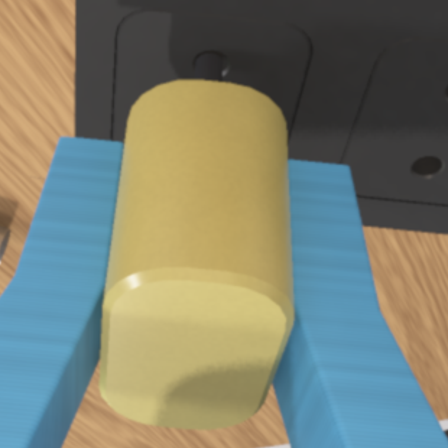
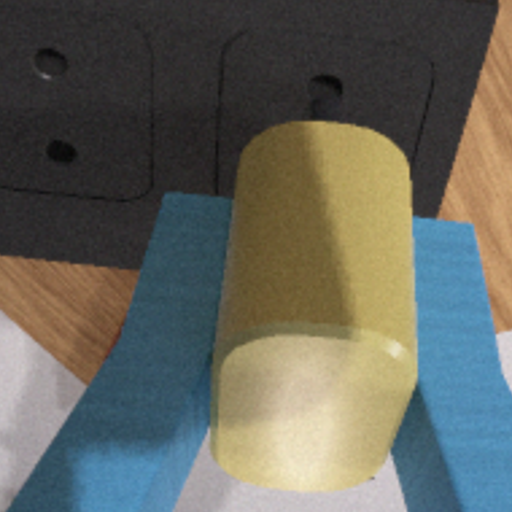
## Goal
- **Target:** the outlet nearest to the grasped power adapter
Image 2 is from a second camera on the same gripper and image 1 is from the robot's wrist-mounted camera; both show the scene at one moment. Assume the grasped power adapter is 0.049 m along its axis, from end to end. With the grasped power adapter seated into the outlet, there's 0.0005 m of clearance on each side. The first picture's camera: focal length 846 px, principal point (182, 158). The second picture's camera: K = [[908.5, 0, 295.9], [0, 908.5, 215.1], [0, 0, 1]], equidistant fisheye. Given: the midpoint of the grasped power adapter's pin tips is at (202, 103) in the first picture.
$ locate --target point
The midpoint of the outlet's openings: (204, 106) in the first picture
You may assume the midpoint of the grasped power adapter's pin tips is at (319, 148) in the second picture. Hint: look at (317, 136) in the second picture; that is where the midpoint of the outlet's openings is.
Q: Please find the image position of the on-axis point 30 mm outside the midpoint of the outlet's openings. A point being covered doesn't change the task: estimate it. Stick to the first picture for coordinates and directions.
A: (197, 246)
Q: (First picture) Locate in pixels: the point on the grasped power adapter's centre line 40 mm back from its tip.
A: (192, 304)
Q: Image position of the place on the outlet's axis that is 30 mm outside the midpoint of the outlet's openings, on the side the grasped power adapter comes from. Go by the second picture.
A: (309, 288)
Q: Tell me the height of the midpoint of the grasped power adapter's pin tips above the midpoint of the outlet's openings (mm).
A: 1.1 mm
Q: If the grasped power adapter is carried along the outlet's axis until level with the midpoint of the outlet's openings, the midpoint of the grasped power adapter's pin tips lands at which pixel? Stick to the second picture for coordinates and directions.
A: (319, 143)
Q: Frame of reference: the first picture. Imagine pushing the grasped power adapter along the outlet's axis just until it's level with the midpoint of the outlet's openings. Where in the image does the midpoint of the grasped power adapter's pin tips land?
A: (202, 99)
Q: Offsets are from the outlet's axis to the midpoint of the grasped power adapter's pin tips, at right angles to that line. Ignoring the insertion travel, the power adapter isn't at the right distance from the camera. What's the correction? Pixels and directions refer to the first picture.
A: Move it farther from the camera.
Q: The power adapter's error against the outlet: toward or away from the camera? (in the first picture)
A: Toward
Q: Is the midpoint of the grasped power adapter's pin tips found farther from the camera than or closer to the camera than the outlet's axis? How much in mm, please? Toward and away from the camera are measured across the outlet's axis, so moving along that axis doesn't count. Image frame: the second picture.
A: Farther, 1.5 mm
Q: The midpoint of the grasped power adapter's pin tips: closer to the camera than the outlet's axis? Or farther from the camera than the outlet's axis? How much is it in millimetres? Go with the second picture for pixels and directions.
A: Farther, 1.5 mm
